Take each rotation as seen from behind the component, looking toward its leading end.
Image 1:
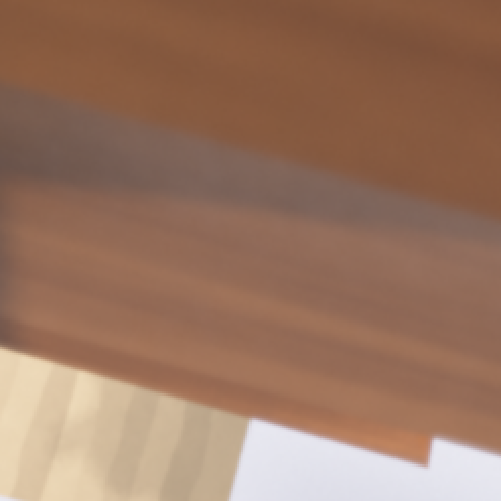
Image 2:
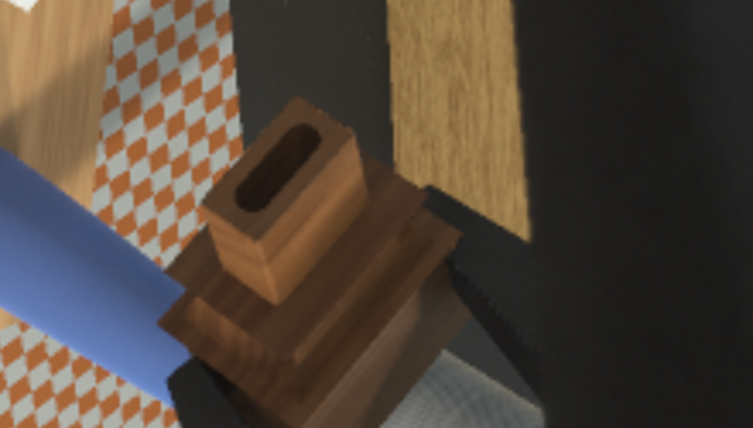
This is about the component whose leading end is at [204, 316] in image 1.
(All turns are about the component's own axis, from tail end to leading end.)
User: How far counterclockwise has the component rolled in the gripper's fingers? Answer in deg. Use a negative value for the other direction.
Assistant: -16
